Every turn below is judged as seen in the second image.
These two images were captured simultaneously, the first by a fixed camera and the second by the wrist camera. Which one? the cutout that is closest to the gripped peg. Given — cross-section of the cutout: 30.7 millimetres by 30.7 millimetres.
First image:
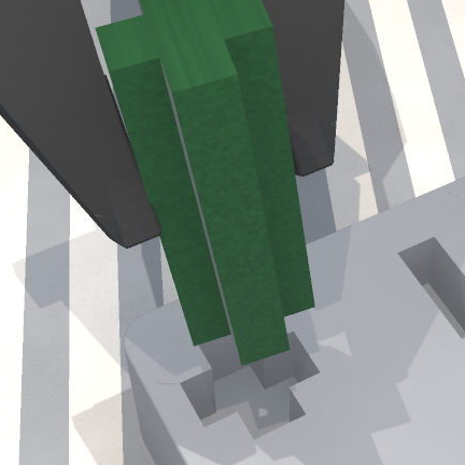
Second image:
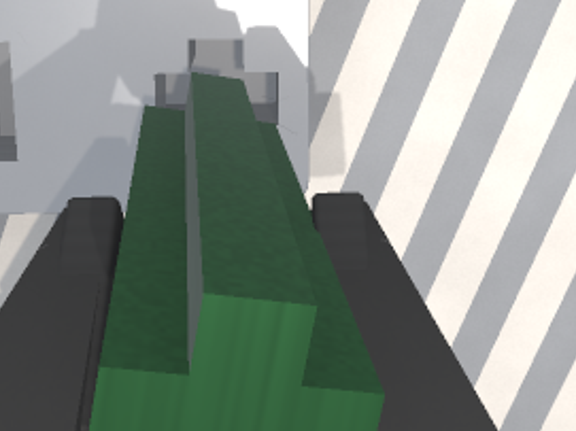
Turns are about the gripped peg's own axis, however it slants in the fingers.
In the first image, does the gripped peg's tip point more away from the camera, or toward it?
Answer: Away
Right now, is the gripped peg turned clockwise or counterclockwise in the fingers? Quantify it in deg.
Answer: 11° clockwise
